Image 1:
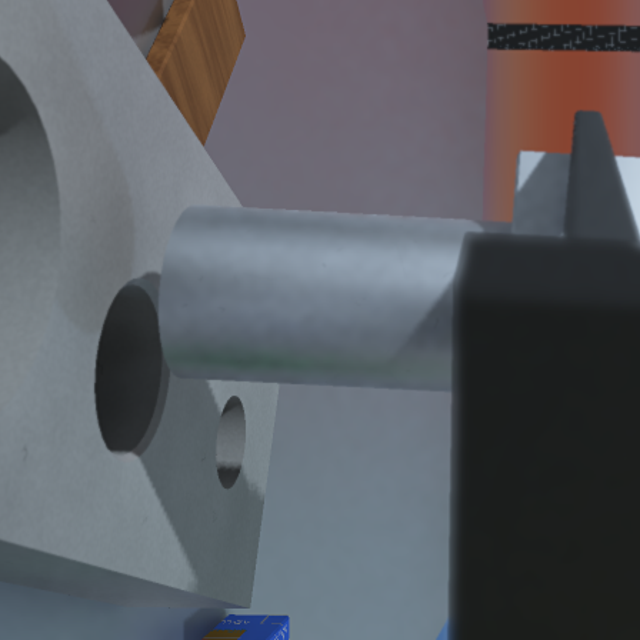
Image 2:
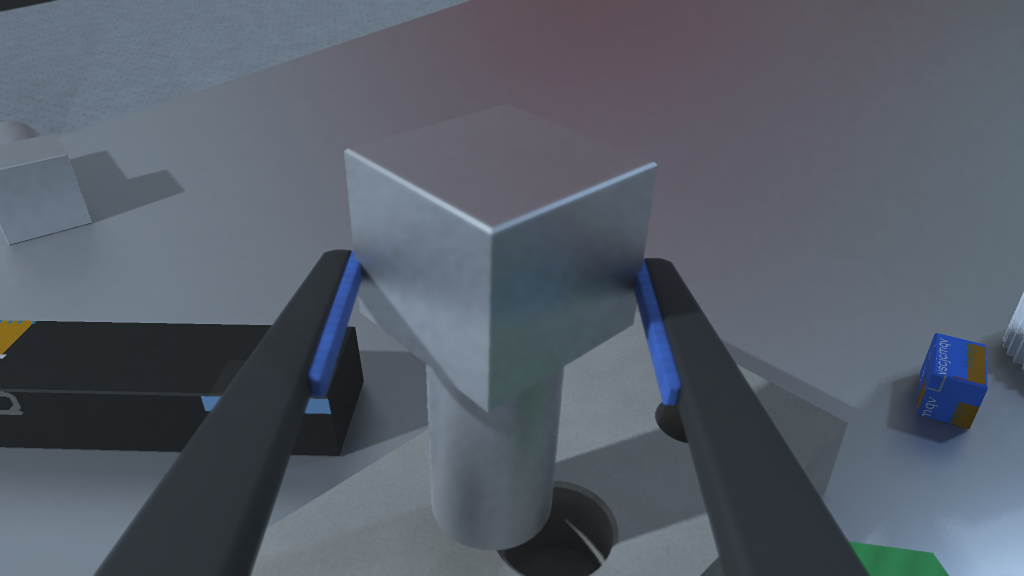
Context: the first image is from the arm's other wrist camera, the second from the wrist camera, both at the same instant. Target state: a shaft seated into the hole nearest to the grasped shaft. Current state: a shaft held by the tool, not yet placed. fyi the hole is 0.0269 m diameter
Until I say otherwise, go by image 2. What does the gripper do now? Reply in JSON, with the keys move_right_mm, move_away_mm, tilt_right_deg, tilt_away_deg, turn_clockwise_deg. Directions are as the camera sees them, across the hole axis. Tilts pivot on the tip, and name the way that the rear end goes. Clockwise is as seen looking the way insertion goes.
{"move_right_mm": 14.3, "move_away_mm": 0.7, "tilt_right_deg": -3, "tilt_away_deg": 0, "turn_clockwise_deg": 0}
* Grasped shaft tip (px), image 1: (191, 291)
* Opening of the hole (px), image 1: (135, 369)
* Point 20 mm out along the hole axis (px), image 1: (261, 370)
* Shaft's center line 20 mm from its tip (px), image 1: (322, 298)
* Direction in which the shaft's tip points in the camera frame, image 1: [-1.00, -0.06, -0.02]
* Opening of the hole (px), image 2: (554, 529)
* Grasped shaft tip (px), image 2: (491, 499)
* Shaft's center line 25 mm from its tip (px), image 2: (493, 416)
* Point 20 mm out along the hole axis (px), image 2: (556, 468)
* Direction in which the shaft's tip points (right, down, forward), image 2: [-0.03, 0.84, 0.55]
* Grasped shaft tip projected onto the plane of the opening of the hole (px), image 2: (493, 531)
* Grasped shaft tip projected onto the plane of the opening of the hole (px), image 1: (120, 290)
